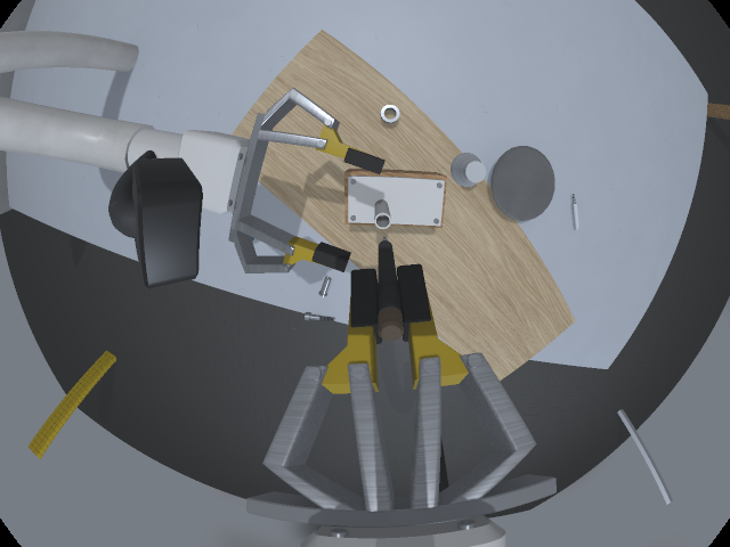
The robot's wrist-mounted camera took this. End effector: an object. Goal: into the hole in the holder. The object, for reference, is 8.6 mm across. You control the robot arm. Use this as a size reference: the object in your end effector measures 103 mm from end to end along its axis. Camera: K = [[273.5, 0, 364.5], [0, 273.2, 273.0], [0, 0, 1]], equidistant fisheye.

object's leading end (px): x=384, y=237
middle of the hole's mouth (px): x=382, y=221
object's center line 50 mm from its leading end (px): x=386, y=267
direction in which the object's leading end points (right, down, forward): [0.04, -0.43, 0.90]
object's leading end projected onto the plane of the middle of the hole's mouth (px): x=383, y=222
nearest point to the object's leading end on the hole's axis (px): x=384, y=236
